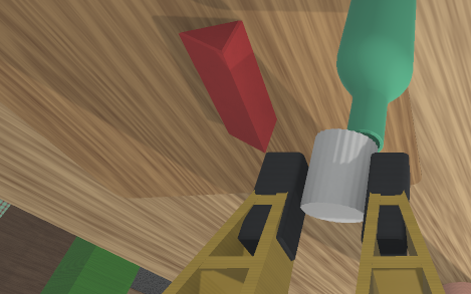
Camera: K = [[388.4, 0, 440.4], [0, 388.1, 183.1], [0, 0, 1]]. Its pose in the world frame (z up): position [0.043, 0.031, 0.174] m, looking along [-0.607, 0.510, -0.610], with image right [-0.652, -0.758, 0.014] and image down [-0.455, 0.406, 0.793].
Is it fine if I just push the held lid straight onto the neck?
No. Swing the held lid's rear end 16 degrees towards the camera, pivoting on its leading end. Shift the held lid 5 mm right and 3 mm away from the camera. Then guide it straight on.
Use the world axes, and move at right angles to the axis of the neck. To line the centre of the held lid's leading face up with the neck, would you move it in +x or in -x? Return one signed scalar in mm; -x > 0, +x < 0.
5
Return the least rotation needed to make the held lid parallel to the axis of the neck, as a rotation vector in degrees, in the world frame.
[14, 8, 0]
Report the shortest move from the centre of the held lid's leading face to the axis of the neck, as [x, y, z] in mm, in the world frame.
[-5.3, -0.4, 0.0]
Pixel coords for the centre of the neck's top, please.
(364, 143)
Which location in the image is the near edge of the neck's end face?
(366, 130)
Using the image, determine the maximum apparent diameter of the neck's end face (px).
39 px
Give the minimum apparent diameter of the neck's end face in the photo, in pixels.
26 px
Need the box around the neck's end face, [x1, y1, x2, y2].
[344, 130, 383, 156]
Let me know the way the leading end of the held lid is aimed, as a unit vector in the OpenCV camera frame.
[0.08, -0.92, 0.37]
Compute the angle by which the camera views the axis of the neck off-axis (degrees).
47 degrees
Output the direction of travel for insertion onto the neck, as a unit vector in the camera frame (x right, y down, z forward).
[-0.01, -0.79, 0.61]
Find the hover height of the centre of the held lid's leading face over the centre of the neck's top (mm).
4 mm
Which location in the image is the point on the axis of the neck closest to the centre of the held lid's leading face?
(362, 153)
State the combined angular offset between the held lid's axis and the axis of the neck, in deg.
16 degrees
